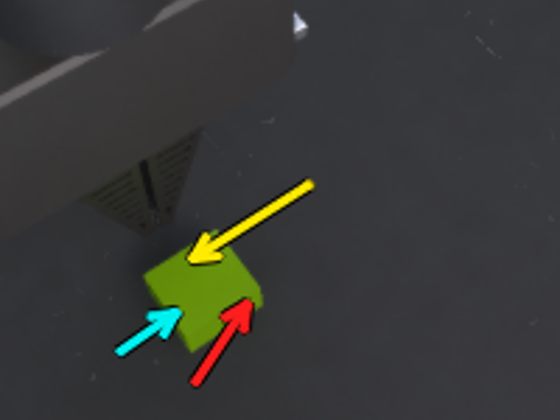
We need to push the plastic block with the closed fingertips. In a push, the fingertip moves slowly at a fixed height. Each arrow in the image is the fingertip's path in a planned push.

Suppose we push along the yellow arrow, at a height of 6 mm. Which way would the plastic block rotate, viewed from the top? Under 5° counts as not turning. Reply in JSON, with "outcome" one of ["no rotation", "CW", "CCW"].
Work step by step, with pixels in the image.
The push goes from (309, 184) to (193, 258).
In the image, it goes mostly left.
The center of mass is at (203, 290).
The push's line passes above the center of mass.
Pushing left, above the center of mass, turns it counterclockwise.
Answer: {"outcome": "CCW"}
